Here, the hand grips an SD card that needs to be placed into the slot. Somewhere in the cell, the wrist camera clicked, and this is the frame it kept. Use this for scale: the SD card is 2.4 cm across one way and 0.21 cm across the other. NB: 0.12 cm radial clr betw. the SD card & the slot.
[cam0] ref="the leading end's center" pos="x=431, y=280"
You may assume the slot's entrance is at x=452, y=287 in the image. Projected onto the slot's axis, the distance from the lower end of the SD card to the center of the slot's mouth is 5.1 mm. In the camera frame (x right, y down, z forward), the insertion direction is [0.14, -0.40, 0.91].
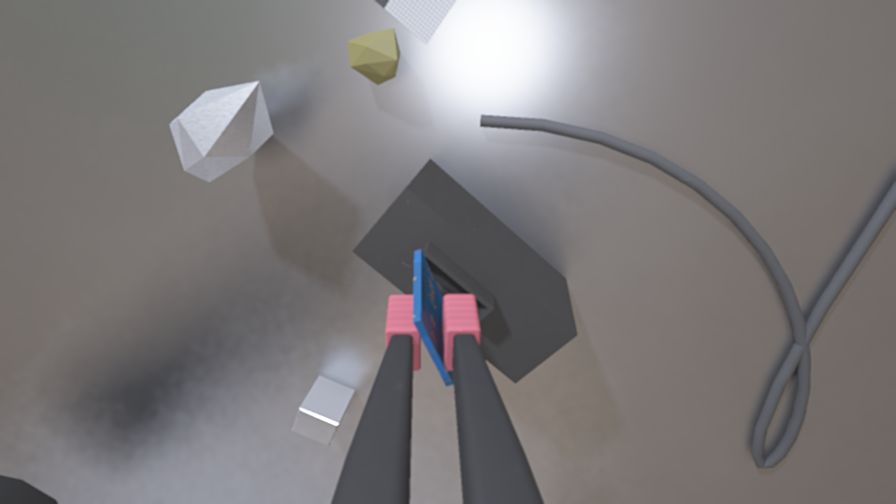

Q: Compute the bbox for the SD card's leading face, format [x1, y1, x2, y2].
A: [414, 248, 448, 310]
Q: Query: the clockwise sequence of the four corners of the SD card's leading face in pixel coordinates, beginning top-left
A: x=414, y=250, x=421, y=248, x=448, y=308, x=441, y=310
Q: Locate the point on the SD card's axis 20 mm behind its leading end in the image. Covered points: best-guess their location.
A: x=433, y=323
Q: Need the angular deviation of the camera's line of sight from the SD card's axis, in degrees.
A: 35
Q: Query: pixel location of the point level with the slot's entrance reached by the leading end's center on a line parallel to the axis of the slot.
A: x=434, y=273
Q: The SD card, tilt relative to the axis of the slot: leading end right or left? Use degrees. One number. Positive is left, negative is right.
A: 12
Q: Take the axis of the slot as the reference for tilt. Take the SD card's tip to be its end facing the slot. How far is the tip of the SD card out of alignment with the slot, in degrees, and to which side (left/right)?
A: 12 degrees, left
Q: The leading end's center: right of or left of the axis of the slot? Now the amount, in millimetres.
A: 6.8 mm left
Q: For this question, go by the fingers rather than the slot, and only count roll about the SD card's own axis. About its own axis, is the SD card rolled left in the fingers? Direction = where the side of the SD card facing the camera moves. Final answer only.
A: Yes
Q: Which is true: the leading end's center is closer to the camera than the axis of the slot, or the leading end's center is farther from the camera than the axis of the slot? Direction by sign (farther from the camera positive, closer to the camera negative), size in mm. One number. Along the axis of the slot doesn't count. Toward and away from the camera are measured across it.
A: -2.7
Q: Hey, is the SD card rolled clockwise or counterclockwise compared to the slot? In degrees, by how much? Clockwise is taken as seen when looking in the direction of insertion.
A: 31 degrees clockwise
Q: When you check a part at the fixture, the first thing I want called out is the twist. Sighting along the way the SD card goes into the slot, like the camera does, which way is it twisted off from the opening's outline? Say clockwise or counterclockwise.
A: clockwise
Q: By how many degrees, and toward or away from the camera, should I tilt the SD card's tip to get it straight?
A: 5 degrees, away from the camera.
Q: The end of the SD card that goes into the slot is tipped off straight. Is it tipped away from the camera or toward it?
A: toward
